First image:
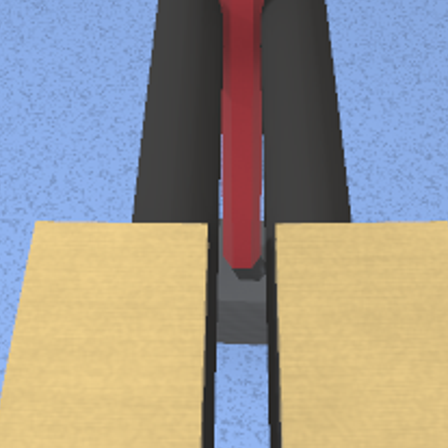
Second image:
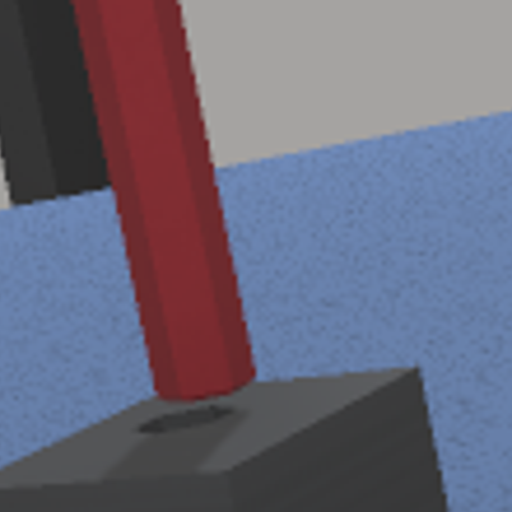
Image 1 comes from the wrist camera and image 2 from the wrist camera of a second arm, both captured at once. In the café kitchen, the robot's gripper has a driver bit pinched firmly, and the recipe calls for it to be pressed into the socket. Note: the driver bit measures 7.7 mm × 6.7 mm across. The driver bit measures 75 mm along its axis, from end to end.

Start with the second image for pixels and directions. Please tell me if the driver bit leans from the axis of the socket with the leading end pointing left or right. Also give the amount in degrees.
0°
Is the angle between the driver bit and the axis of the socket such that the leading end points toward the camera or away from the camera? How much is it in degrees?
0°
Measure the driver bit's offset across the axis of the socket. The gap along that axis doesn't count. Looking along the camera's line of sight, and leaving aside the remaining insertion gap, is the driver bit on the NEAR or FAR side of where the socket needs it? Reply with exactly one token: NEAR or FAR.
FAR
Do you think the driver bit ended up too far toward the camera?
No
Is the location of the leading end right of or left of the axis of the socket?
Right
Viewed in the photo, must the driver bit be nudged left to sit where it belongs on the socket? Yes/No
Yes
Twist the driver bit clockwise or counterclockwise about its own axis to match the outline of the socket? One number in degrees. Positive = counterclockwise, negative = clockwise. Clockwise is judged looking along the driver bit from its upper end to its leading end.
-3
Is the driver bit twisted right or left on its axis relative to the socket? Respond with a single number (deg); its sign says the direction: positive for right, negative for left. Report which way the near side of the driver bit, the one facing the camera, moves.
3
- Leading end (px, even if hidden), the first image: x=241, y=258
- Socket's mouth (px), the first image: x=250, y=268
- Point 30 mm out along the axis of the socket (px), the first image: x=251, y=163
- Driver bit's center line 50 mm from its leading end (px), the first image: x=241, y=68
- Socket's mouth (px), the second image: x=183, y=419
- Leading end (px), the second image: x=207, y=392
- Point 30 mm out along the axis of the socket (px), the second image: x=100, y=24
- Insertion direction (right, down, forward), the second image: [0.20, 0.98, 0.08]
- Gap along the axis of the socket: 1.5 mm
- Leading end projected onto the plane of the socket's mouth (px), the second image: x=211, y=411
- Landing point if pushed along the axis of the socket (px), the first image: x=241, y=262
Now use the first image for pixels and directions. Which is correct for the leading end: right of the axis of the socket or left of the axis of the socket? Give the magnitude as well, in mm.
Left, 1.8 mm
